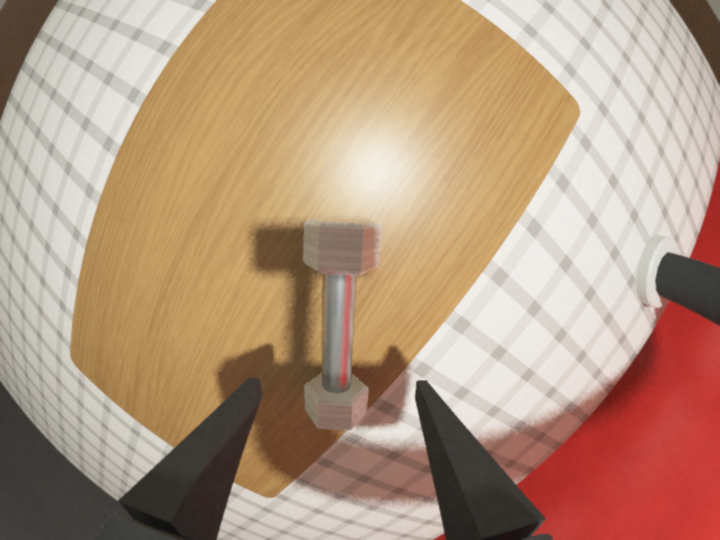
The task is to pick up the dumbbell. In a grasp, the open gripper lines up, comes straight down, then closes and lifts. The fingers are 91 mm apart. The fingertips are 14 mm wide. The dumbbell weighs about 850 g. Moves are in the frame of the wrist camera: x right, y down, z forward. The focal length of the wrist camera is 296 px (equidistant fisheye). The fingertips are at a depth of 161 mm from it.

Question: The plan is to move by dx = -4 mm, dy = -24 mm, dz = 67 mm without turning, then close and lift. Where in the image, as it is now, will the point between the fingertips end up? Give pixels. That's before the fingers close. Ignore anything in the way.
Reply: (337, 328)

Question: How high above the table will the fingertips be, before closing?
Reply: 18 mm

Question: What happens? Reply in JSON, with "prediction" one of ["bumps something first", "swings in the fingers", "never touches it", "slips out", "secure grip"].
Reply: {"prediction": "secure grip"}

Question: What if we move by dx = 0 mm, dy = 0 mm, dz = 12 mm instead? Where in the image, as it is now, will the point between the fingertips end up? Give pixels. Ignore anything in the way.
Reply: (338, 382)

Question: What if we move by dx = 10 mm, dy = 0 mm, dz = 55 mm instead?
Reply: (355, 361)
